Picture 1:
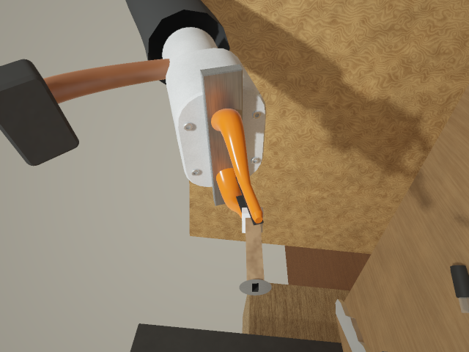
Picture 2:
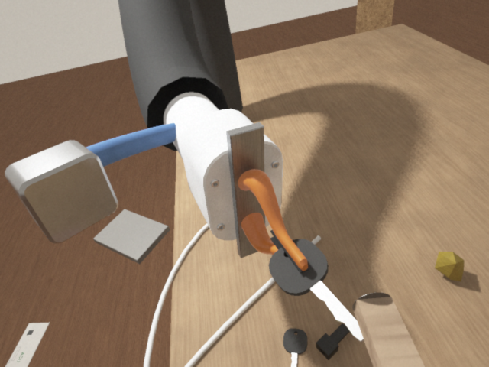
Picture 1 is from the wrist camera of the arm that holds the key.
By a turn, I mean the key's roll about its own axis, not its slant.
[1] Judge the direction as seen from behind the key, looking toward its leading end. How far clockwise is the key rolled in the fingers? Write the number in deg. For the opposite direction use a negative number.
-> 18.9
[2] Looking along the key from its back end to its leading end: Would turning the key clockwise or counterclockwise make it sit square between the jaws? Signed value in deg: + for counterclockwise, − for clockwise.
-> 18.9
